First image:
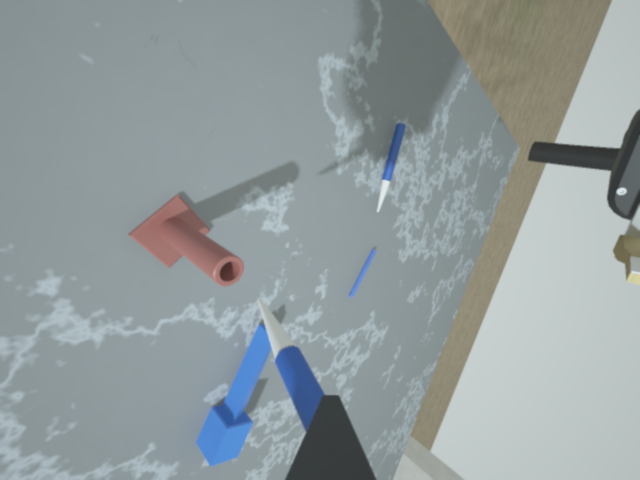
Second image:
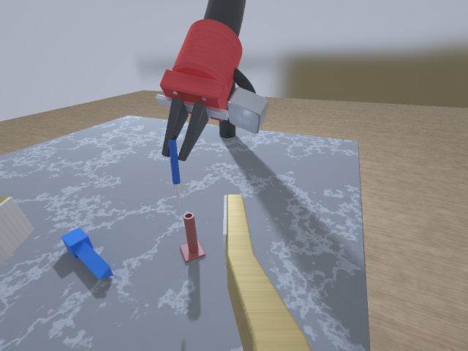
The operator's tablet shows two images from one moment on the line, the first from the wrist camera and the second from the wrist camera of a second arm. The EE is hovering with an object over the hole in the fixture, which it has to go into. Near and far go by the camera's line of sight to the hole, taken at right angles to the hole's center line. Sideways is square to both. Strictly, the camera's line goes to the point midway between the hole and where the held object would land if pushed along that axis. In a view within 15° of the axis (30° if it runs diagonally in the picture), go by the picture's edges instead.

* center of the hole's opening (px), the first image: [229, 271]
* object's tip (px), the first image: [260, 300]
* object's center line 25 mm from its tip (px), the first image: [281, 344]
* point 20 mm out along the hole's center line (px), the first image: [257, 292]
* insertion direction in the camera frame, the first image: [-0.71, -0.33, 0.62]
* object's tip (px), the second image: [179, 207]
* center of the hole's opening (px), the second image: [188, 215]
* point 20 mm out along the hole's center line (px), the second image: [186, 202]
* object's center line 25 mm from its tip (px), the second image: [177, 187]
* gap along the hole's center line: 14.4 mm
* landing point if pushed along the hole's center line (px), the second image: [180, 217]
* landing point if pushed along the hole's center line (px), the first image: [240, 286]
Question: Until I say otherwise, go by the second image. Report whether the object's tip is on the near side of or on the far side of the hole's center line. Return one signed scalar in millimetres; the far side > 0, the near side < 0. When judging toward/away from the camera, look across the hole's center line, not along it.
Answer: -0.7
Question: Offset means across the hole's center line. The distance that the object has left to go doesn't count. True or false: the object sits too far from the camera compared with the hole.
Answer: False
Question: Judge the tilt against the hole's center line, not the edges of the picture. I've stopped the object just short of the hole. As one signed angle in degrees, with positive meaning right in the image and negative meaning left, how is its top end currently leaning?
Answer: 3°
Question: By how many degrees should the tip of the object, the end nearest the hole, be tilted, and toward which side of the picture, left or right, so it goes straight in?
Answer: 3° to the right
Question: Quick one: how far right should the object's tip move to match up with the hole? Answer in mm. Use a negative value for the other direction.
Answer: 9.5
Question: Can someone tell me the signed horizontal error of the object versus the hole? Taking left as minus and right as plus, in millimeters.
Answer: -9.5 mm
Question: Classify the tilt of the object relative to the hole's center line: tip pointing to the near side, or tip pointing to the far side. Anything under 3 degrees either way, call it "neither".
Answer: near side
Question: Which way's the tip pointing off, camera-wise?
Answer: Toward the camera.
